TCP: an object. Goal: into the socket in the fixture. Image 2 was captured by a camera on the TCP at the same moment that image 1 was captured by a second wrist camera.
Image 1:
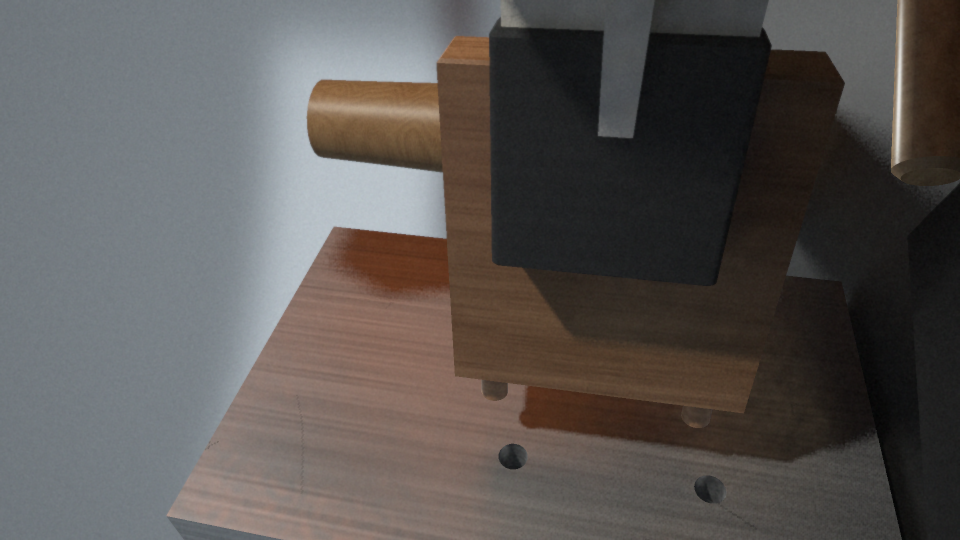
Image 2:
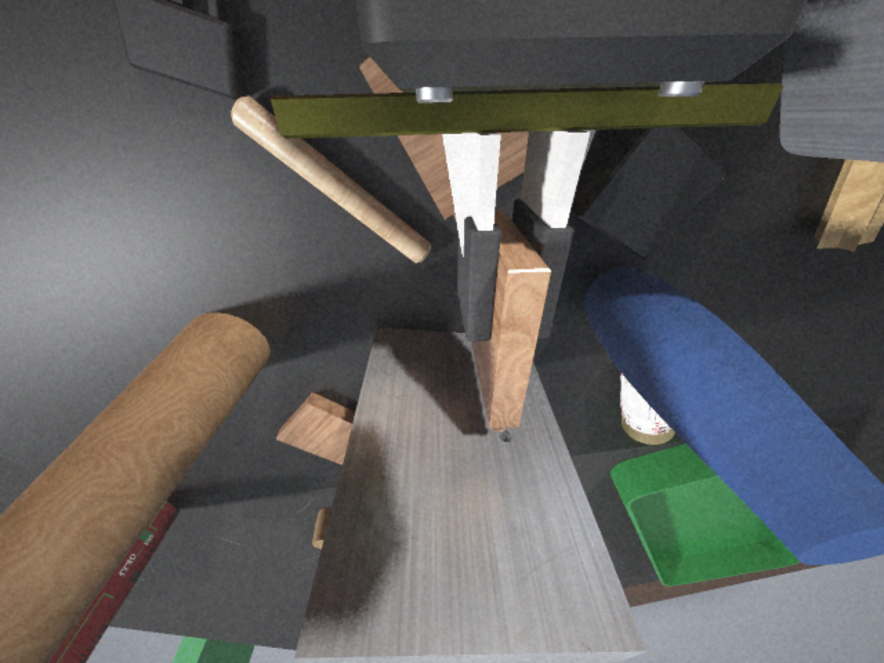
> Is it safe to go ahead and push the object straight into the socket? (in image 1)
No. Swing the object's rear end 7° toward the viewer, pivoting on its tip. Move the object 4 mm to the right and 5 mm toward the viewer. Then slide it straight in.
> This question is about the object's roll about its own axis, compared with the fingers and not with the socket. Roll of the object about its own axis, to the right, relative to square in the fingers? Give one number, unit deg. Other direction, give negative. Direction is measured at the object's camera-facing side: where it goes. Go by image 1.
0
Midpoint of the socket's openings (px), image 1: (609,472)
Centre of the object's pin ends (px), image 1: (592,406)
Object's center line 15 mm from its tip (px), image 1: (600,334)
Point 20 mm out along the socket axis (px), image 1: (621,396)
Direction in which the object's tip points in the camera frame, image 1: [0.02, 0.80, 0.59]
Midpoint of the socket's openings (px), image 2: (497,400)
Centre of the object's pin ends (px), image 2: (489,390)
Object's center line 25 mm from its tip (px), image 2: (495,333)
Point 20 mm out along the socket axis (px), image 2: (509,361)
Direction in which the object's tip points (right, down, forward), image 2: [0.02, 0.80, 0.59]
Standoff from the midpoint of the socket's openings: 9 mm
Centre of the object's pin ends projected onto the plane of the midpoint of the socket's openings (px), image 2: (484,407)
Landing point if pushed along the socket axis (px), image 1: (588,439)
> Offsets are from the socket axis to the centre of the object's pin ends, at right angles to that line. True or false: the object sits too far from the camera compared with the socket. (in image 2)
False
